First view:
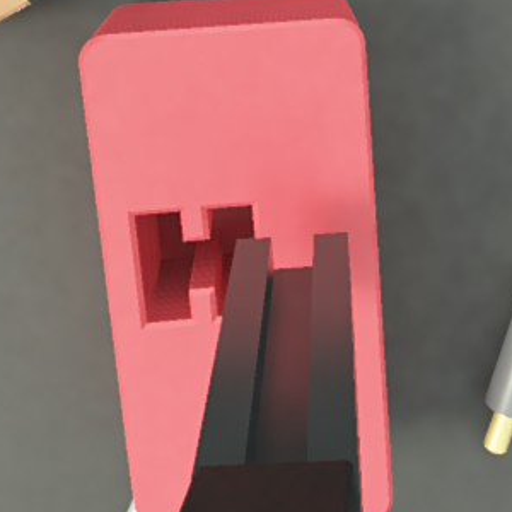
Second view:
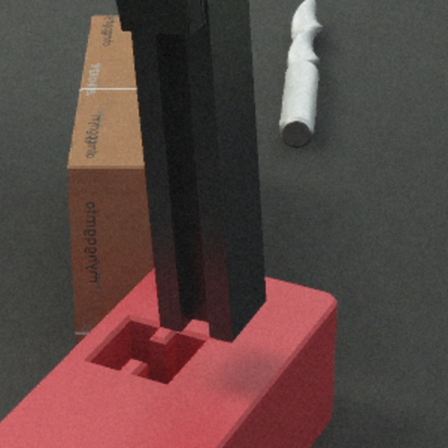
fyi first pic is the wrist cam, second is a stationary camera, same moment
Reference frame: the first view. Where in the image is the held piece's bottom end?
(296, 283)

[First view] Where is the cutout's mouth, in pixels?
(199, 266)

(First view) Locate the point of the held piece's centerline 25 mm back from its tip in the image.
(292, 351)

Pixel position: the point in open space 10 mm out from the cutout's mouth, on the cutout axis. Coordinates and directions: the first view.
(196, 287)

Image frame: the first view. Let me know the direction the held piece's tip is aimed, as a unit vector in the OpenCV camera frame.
[-0.06, -0.29, 0.96]

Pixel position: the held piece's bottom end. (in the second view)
(213, 317)

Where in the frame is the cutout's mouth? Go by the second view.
(148, 348)

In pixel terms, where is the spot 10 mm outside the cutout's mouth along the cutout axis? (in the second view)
(147, 314)

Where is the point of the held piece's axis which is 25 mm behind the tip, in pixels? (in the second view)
(206, 227)

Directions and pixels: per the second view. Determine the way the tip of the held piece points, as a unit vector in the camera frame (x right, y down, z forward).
[0.10, 0.84, 0.53]

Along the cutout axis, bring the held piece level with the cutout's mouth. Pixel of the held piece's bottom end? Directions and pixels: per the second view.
(213, 365)

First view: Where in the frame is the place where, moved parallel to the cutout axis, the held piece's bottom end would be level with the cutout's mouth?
(294, 255)

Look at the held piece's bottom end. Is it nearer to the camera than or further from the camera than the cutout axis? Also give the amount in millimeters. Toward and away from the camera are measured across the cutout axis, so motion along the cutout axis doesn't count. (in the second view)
Nearer, 8 mm

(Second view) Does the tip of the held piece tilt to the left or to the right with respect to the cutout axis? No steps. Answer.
Right

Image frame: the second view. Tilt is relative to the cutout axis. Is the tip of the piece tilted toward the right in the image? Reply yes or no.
yes

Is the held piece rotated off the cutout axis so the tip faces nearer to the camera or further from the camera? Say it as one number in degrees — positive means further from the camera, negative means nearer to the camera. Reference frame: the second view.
0

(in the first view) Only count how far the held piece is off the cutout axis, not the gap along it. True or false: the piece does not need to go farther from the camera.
False
